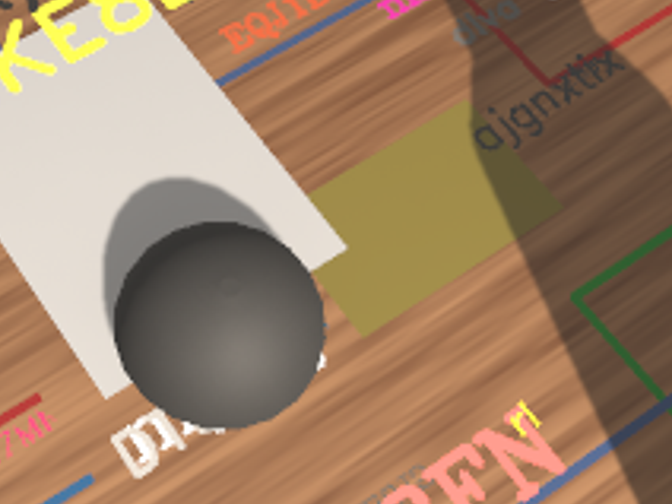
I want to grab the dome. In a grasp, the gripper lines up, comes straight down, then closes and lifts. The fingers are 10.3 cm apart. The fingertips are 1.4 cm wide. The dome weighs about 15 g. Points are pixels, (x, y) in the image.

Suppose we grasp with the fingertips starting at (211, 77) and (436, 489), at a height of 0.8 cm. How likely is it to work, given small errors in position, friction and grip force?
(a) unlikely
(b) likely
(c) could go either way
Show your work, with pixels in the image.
Way in: clear.
The fingers overlap it by 0.8 cm from their tips.
They only catch its edge, so the first finger pushes it aside.
Answer: a
